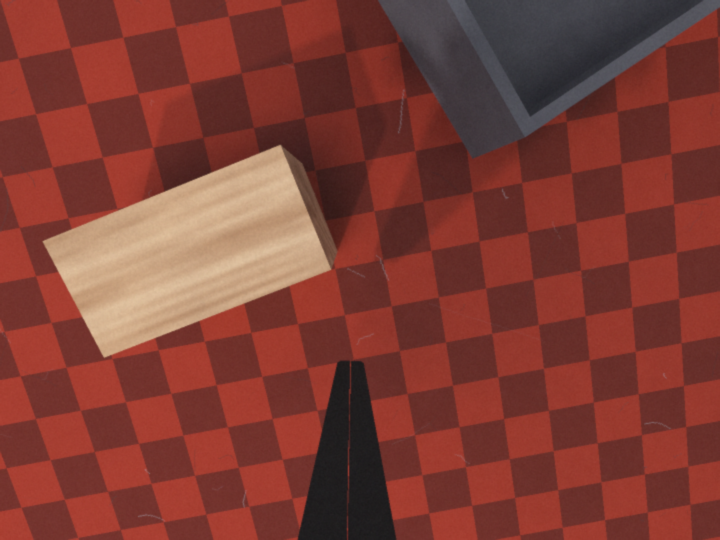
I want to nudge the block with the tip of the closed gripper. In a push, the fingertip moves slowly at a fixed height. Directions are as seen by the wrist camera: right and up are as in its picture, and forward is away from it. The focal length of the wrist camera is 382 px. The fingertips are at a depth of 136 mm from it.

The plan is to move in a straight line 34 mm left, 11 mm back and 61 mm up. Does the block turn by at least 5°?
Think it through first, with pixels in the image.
The push goes from (350, 364) to (247, 185).
In the image, it goes mostly up.
The center of mass is at (216, 247). Projected to the push's height, it's at (206, 250).
The push's line passes right of the center of mass.
Pushing up, right of the center of mass, turns it counterclockwise.
Answer: Yes.

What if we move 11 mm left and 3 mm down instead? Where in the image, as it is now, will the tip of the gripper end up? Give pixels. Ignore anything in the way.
(320, 372)

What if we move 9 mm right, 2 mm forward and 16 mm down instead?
(374, 406)
